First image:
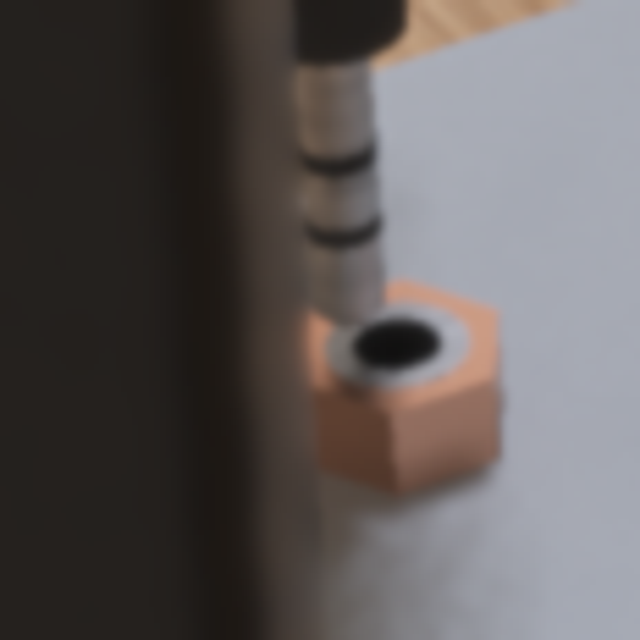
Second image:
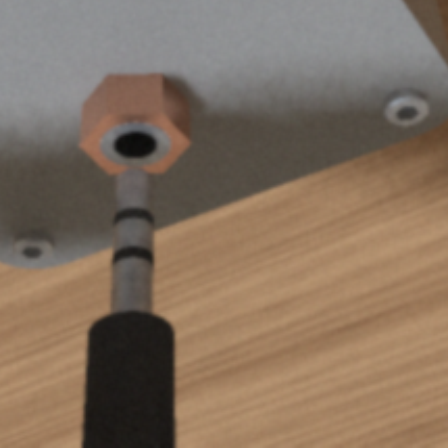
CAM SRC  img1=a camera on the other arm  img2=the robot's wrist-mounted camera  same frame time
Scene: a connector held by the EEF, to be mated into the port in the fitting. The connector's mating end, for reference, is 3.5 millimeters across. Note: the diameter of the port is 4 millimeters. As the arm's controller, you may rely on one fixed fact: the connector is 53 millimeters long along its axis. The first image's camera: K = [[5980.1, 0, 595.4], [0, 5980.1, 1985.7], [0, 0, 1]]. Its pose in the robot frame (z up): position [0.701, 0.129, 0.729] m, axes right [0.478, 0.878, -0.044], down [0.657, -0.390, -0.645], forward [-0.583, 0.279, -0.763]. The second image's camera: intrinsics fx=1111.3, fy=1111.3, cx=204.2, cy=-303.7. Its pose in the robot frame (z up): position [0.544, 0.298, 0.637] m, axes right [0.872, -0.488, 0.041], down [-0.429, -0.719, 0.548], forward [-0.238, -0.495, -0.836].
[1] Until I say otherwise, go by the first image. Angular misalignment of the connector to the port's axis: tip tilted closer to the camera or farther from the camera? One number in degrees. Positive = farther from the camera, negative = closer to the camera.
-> 0
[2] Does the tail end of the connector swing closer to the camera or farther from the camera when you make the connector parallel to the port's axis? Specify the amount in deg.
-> 0°
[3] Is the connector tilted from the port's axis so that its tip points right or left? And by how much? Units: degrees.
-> Left, 1°
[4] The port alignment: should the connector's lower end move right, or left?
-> Right
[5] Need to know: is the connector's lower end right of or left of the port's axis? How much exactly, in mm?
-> Left, 2.0 mm
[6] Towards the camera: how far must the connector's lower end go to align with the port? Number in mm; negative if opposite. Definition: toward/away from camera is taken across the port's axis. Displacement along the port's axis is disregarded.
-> 0.3
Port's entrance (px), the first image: [397, 345]
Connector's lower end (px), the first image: [348, 311]
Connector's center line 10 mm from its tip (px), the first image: [333, 107]
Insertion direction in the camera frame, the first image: [0.04, 0.64, 0.76]
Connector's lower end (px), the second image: [134, 175]
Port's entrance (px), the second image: [135, 144]
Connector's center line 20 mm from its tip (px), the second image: [129, 416]
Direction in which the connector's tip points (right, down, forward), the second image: [-0.03, -0.54, 0.84]
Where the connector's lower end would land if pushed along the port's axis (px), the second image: [135, 158]
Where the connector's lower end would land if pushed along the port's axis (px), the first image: [351, 345]
